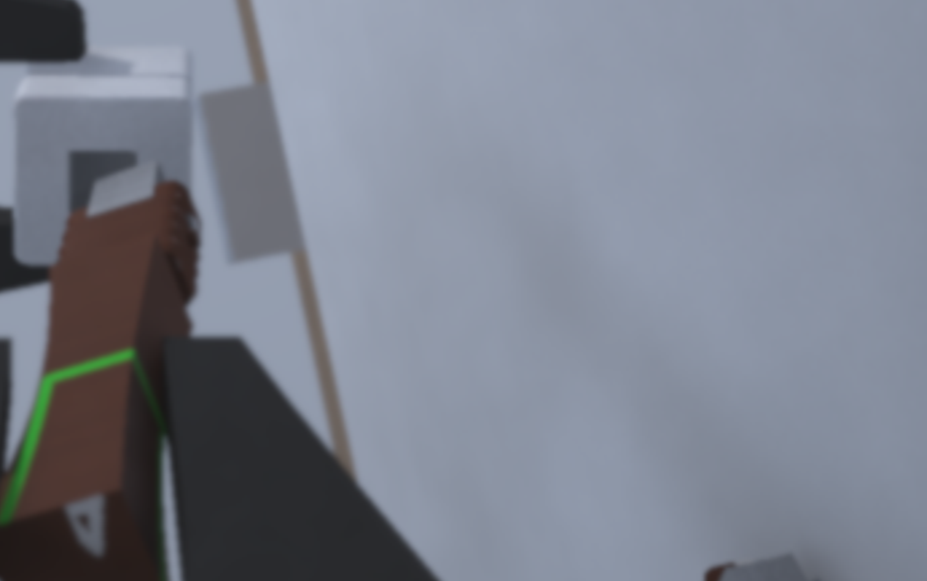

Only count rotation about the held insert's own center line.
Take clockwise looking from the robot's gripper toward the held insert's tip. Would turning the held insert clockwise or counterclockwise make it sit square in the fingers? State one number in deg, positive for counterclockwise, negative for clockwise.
-21
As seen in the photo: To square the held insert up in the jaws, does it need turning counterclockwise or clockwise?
clockwise
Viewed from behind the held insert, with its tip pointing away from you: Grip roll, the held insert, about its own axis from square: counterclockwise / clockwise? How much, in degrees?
counterclockwise, 21 degrees
